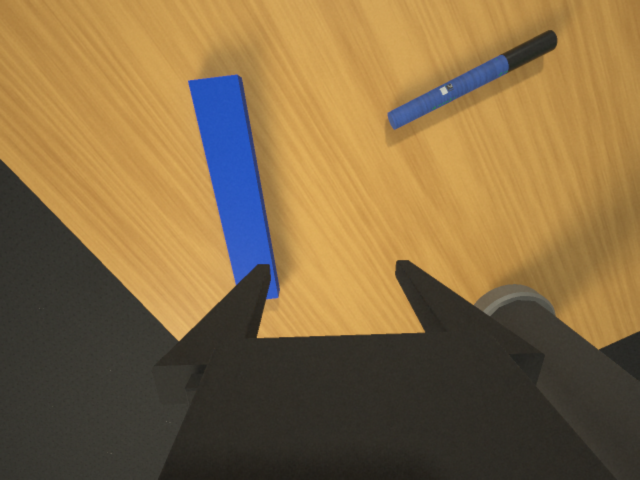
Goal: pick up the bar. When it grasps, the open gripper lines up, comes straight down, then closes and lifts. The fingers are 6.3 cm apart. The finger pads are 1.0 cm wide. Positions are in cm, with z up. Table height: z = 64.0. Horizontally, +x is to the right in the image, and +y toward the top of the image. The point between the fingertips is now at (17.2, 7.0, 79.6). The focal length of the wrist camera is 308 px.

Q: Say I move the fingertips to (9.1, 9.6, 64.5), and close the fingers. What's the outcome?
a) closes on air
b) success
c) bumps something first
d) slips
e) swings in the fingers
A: b

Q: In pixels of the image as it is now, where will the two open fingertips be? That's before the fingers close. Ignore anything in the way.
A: (201, 173) and (269, 172)

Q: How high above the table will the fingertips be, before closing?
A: 0.5 cm

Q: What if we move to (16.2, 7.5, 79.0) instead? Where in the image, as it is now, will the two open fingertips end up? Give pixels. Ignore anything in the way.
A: (251, 257) and (374, 253)

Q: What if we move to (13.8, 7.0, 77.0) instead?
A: (218, 251) and (326, 249)

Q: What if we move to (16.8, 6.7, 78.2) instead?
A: (266, 265) and (381, 262)

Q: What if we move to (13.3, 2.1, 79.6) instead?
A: (204, 351) and (318, 347)

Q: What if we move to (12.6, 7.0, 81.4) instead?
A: (161, 291) and (304, 287)

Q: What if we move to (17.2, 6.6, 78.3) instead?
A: (273, 266) and (388, 263)

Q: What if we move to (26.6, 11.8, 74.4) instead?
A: (430, 160) and (531, 158)

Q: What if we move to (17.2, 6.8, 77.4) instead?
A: (275, 257) and (385, 254)
